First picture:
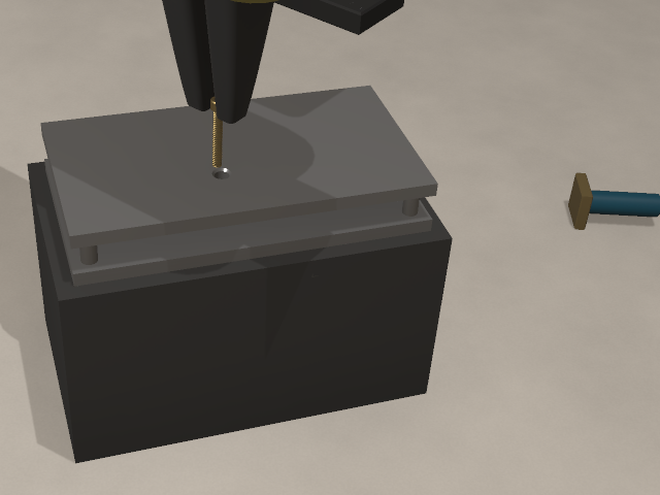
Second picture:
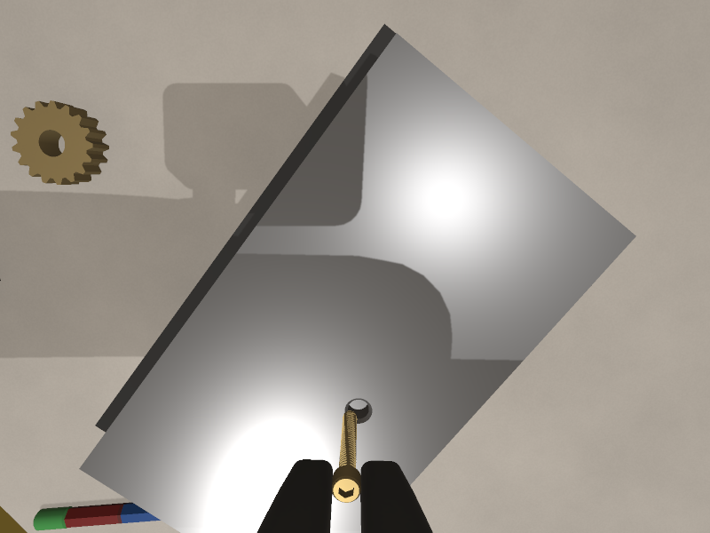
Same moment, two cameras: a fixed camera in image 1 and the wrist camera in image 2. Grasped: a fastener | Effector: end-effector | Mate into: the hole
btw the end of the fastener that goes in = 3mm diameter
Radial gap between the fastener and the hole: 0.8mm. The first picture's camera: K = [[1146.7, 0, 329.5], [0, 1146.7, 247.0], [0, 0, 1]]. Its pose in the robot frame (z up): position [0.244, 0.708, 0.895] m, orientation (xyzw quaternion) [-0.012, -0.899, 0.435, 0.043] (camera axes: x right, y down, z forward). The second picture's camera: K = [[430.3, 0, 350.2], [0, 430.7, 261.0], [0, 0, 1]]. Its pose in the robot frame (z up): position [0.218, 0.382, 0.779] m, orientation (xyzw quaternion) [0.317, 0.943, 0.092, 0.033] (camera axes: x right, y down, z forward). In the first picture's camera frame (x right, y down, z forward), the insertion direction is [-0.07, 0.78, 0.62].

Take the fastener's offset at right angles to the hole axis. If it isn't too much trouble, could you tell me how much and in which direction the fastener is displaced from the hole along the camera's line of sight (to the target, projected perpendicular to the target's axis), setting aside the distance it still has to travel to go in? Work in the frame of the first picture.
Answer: 1.1 mm away from the camera
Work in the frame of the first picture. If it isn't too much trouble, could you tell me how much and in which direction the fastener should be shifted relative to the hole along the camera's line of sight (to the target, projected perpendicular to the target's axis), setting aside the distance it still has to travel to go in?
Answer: 1.1 mm toward the camera
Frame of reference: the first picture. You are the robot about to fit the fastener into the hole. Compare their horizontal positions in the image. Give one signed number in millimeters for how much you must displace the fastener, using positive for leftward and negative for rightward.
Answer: -1.5 mm
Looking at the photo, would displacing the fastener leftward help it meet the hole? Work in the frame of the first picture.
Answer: No
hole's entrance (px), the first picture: (221, 173)
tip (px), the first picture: (217, 165)
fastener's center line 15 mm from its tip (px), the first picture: (217, 121)
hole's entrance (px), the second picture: (358, 411)
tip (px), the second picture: (349, 417)
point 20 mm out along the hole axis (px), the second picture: (360, 475)
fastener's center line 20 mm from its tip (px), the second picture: (346, 480)
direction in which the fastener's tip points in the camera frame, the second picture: [0.02, -0.15, 0.99]
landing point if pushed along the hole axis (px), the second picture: (350, 411)
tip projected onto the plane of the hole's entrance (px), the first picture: (216, 171)
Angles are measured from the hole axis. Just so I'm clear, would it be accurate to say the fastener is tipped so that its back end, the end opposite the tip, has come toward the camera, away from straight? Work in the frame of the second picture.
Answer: Yes
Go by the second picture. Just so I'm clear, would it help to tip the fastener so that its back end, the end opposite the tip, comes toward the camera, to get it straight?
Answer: No
